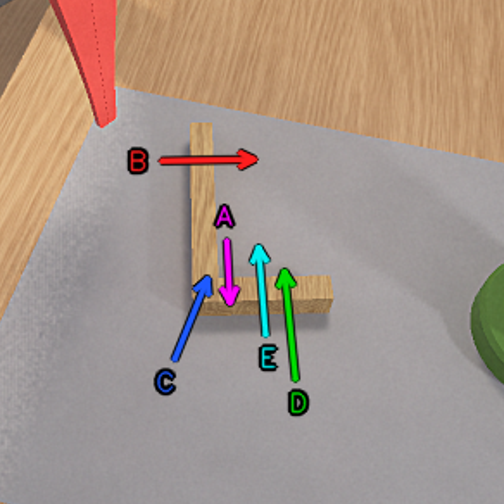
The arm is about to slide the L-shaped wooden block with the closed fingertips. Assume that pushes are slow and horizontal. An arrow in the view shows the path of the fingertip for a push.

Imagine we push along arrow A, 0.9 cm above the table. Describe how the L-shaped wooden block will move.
It slides along with almost no turn.
